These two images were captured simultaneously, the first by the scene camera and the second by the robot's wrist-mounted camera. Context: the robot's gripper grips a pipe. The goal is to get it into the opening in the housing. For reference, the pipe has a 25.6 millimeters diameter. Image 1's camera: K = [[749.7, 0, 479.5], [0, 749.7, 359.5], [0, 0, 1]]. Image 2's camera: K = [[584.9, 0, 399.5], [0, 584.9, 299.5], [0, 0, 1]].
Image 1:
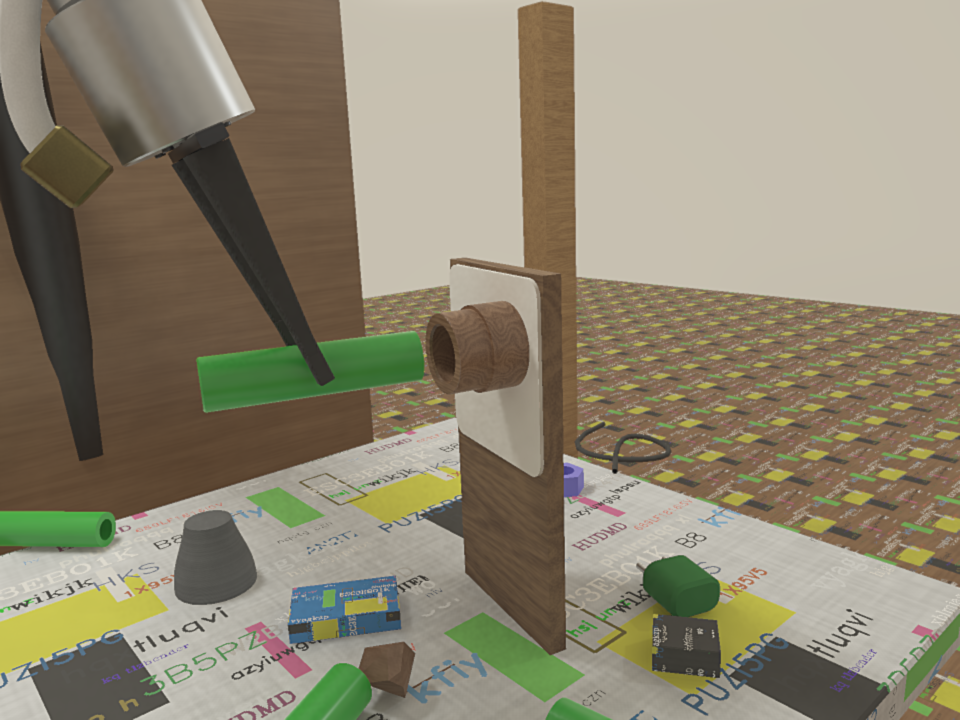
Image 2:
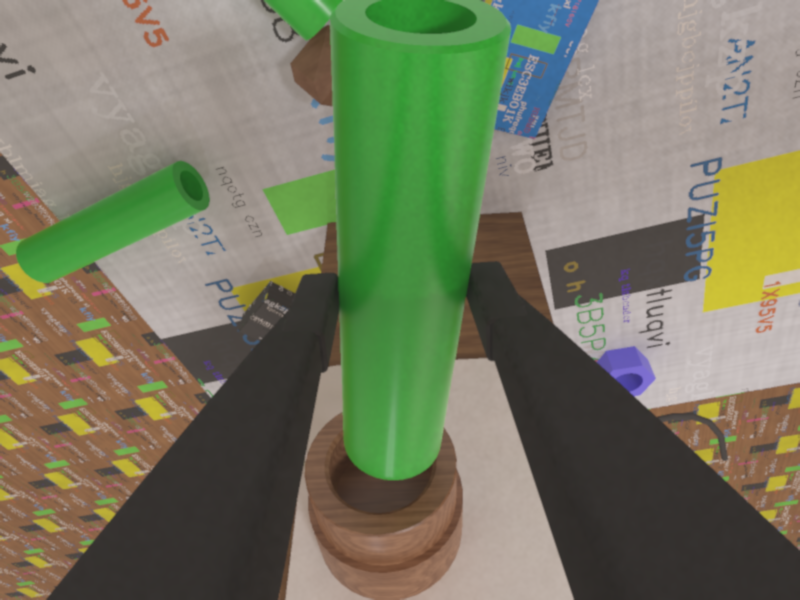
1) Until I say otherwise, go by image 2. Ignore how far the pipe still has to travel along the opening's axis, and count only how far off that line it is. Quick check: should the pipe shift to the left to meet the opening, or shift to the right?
It should shift to the left.
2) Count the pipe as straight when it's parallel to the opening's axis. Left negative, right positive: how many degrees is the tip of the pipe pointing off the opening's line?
-6°
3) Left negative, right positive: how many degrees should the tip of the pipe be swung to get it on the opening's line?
6°
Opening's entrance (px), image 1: (441, 354)
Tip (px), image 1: (416, 355)
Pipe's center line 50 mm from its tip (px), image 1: (317, 369)
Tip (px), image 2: (392, 435)
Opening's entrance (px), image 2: (380, 461)
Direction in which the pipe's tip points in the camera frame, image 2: [-0.05, 0.73, 0.68]
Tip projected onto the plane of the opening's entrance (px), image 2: (395, 460)
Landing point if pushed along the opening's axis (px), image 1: (438, 352)
